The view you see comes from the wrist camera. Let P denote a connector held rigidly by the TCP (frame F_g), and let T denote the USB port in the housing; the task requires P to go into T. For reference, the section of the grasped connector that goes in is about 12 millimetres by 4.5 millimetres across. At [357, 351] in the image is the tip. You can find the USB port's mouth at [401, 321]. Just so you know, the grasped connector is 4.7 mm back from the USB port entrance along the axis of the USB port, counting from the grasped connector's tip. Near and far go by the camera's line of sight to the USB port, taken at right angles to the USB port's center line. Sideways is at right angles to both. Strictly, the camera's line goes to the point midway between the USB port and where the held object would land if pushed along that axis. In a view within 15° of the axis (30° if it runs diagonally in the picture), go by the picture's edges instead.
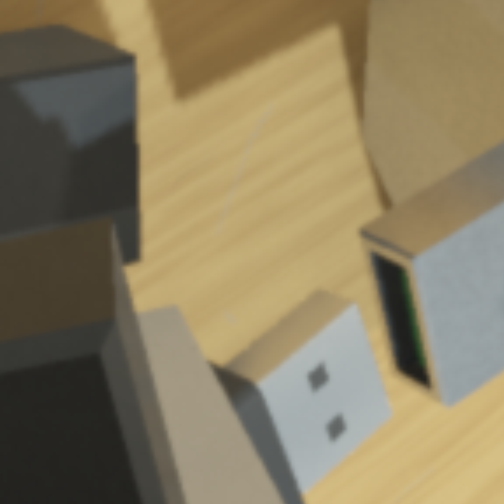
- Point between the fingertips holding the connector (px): [172, 459]
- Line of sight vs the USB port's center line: 63°
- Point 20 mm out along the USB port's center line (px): [200, 445]
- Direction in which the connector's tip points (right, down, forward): [0.74, -0.51, 0.43]
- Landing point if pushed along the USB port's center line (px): [402, 323]
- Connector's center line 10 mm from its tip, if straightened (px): [257, 413]
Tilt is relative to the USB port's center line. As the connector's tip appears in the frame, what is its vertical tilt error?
Tip tilted up
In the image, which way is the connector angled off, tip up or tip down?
Tip up
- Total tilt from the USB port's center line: 8°
